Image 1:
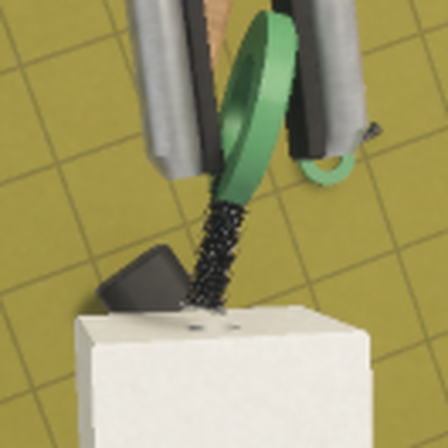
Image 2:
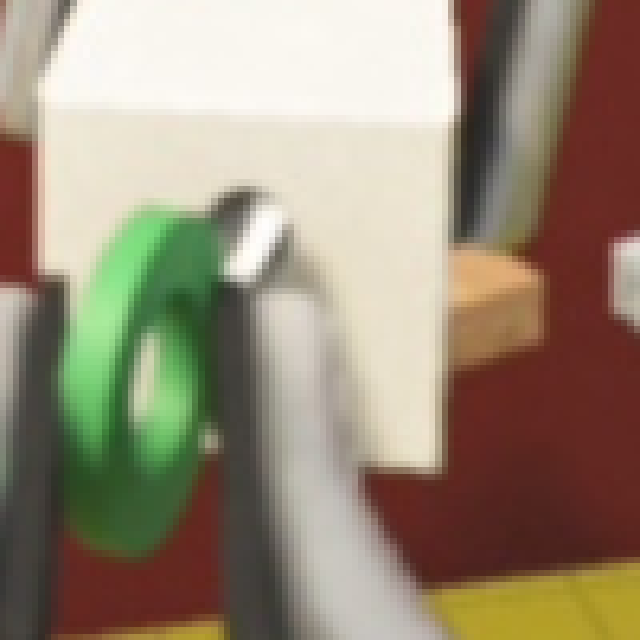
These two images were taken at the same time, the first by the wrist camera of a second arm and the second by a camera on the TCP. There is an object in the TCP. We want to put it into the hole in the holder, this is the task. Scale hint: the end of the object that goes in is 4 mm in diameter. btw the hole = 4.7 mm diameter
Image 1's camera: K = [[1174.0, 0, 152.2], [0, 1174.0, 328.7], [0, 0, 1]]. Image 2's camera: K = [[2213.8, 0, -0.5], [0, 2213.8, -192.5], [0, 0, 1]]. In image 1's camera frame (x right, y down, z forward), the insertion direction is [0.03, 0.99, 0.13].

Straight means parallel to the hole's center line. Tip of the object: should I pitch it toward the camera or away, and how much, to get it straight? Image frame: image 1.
Away, 4°

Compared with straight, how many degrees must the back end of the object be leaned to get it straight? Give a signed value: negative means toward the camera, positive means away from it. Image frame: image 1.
-4°

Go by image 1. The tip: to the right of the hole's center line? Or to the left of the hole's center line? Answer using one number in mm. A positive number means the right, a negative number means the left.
-0.8

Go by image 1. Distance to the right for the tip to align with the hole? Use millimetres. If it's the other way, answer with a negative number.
0.8

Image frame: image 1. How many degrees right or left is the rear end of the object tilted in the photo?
15° right.

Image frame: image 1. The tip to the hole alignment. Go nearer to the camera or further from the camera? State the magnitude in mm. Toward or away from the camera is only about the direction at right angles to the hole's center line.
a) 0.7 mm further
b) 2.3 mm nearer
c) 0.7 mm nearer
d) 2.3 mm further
a

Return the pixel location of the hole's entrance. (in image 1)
(213, 327)

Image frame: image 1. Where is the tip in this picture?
(203, 310)

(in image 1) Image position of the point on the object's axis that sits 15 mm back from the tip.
(244, 134)

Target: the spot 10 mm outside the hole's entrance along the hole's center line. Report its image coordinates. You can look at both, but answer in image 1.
(210, 209)

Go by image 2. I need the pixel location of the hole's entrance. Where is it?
(246, 226)

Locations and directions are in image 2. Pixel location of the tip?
(261, 230)

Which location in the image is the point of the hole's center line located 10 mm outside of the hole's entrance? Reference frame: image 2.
(233, 308)

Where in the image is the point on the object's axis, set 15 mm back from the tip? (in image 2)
(160, 355)

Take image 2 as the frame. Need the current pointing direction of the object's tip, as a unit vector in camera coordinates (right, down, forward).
[0.43, -0.23, 0.87]

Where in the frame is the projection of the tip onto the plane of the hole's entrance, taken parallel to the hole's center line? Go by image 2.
(263, 218)

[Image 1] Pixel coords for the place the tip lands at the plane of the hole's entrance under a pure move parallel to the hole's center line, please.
(203, 329)

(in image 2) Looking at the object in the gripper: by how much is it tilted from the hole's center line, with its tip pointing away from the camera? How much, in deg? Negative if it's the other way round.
-3

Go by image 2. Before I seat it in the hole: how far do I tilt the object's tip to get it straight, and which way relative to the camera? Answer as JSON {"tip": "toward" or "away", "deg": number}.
{"tip": "away", "deg": 3}
